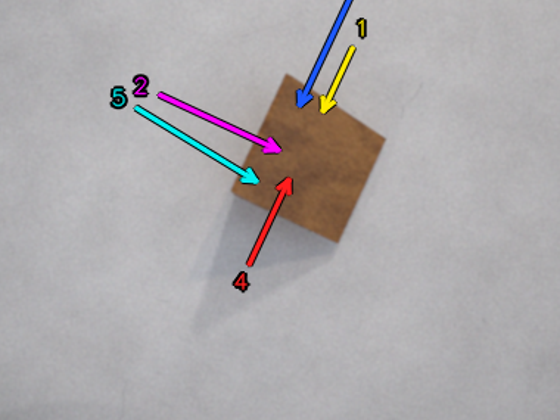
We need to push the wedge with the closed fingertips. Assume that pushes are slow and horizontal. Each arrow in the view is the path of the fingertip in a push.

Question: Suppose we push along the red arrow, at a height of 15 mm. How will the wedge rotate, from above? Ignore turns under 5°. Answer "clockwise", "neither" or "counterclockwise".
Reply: neither
